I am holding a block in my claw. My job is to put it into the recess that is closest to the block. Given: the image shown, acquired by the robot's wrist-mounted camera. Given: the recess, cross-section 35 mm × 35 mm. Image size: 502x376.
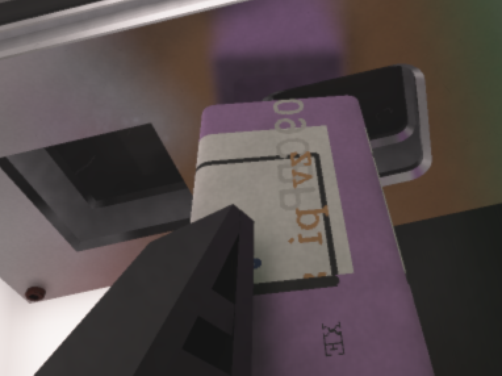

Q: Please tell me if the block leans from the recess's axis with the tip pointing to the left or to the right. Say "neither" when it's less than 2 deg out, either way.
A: neither
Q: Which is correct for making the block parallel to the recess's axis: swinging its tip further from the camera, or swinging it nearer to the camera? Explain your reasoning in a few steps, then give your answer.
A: If it were straight, the block would be seen about 45° from end-on
It's seen about 50° from end-on
Its back end leans 50 - 45 = 5° further from the camera, so its tip points nearer to the camera
So: Further
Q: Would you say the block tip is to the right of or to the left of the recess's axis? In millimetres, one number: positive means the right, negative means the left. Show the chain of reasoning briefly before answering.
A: Tip at (283, 148), recess at (349, 140)
Gap along the axis ≈ 6.8 mm
Pushed straight in, it lands at (282, 127)
Its miss has a component of 65.2 px to the left
Scale that way ≈ 4.25 px/mm
Offset = 65.2 / 4.25 = 15.3 mm
So: -15.3
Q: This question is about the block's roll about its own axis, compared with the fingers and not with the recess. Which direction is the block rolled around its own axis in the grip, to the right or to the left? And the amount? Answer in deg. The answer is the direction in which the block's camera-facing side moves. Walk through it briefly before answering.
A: Across its tip, its midline runs from (215, 154) to (349, 143)
Square in the fingers, that would run from (229, 175) to (341, 119)
So it's rolled about 32° to the right
So: Right, 32 deg
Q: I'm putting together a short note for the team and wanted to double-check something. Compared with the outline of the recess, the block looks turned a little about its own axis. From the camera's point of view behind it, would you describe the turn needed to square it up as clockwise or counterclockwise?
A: Counterclockwise
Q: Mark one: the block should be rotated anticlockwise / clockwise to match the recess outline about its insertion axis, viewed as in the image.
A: anticlockwise
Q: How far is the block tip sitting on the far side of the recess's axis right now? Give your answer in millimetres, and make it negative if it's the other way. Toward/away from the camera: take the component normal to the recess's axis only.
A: -7.3
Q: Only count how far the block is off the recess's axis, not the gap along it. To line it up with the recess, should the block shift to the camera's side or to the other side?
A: the other side
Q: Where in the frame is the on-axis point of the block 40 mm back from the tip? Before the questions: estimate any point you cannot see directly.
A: (300, 360)
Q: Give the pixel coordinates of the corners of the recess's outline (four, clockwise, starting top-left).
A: (259, 101), (416, 65), (426, 172), (295, 201)
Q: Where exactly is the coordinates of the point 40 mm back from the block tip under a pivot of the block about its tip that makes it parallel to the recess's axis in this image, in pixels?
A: (295, 350)
